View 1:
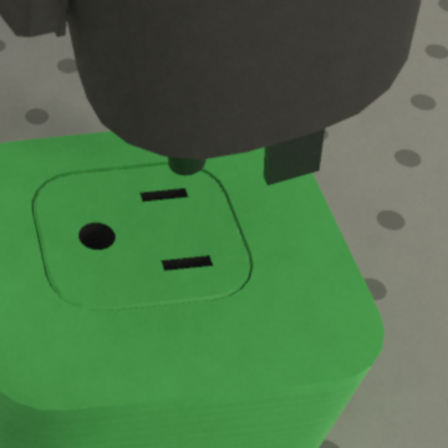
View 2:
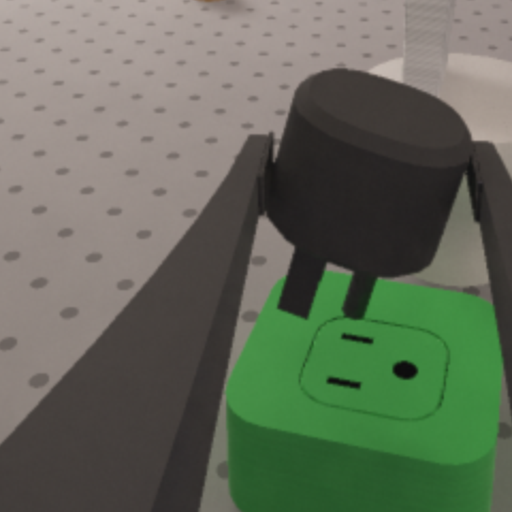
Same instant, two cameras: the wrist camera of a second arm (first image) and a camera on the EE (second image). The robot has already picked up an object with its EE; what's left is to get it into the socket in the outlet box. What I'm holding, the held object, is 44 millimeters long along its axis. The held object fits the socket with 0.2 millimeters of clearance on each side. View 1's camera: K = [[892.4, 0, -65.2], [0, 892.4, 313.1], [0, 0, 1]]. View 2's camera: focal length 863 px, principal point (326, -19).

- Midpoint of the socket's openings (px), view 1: (138, 231)
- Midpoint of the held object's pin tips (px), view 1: (232, 149)
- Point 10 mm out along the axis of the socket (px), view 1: (149, 181)
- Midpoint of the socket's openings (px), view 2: (375, 364)
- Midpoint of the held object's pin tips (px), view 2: (324, 303)
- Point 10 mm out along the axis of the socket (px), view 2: (377, 323)
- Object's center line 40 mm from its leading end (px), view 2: (381, 124)
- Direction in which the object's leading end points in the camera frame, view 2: [-0.26, 0.93, 0.27]
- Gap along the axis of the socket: 13.2 mm
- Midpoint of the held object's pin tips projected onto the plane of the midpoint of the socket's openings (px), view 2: (323, 358)
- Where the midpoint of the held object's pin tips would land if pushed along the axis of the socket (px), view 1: (211, 218)
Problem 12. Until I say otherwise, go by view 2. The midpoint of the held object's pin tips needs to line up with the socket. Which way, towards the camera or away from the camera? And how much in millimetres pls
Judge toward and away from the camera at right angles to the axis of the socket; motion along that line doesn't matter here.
Towards, 1.2 mm
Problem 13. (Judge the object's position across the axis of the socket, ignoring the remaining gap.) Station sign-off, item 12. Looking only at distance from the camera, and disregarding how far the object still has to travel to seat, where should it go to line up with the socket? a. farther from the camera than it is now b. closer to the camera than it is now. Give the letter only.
b
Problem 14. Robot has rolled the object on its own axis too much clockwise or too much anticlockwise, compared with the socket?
anticlockwise
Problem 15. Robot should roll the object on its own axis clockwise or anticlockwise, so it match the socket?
clockwise
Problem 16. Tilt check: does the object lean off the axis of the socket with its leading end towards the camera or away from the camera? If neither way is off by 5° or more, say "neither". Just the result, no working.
neither
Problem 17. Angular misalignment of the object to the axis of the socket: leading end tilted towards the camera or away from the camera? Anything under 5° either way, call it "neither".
neither
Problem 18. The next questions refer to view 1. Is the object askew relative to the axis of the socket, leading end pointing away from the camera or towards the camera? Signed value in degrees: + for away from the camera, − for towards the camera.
10
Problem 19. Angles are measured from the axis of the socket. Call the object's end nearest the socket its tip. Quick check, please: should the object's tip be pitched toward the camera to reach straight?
Yes
